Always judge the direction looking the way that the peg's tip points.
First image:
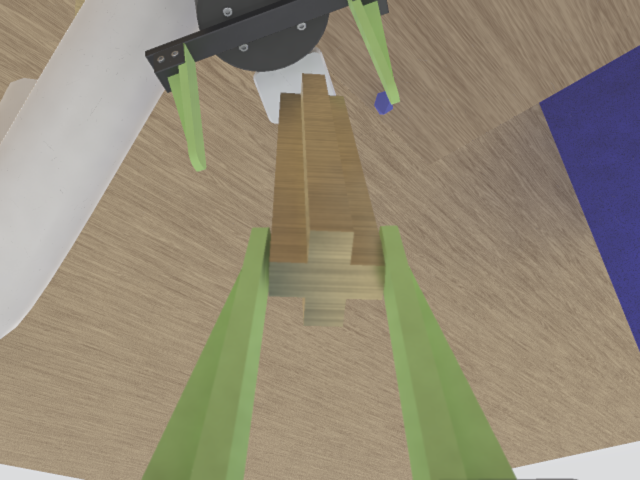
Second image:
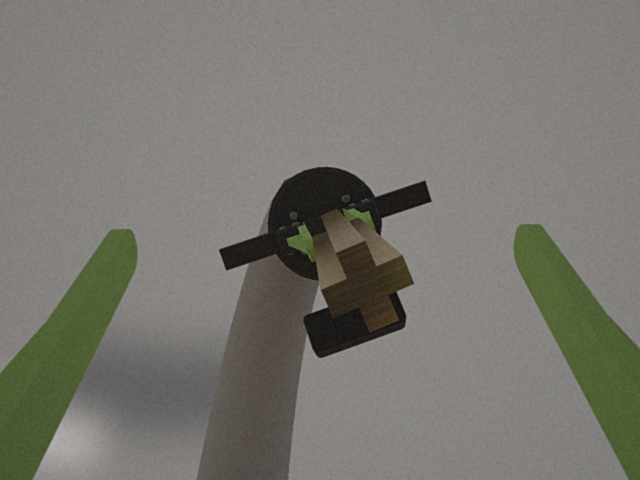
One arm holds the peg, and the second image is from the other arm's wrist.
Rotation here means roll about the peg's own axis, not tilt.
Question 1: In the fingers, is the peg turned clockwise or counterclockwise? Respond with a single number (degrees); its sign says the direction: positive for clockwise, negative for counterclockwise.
5
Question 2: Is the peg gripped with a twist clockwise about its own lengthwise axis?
Yes
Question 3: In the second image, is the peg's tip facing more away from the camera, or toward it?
Toward
